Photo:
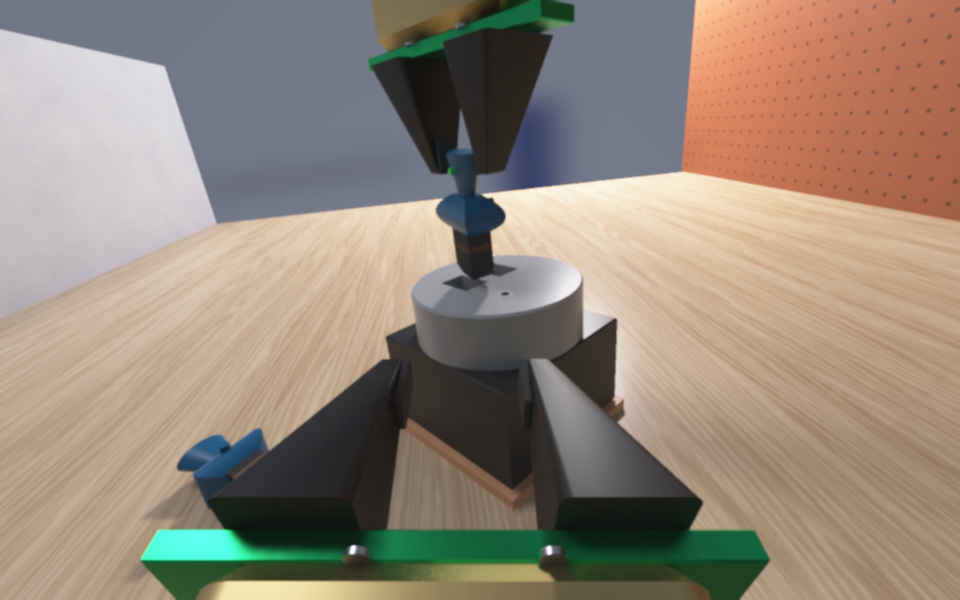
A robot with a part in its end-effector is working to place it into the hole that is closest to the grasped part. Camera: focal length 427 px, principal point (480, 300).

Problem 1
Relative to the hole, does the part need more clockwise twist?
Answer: No.

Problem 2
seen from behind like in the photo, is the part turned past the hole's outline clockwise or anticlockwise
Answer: clockwise

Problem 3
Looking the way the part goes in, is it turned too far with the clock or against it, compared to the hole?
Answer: With it

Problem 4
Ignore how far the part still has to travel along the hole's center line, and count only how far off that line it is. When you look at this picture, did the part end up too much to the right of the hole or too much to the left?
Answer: right

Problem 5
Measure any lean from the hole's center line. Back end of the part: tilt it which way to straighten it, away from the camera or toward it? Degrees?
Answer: Away from the camera, 3°

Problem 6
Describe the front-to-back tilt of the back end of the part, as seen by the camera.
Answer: Leaning toward the camera

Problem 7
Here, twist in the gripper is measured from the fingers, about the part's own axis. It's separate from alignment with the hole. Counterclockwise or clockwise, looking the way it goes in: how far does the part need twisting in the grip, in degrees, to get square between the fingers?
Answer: counterclockwise, 17 degrees

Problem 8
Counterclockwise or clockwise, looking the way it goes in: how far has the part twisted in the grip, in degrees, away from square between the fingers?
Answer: clockwise, 17 degrees

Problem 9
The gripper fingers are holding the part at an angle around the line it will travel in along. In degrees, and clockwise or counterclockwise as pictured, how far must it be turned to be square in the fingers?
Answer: 17 degrees, counterclockwise
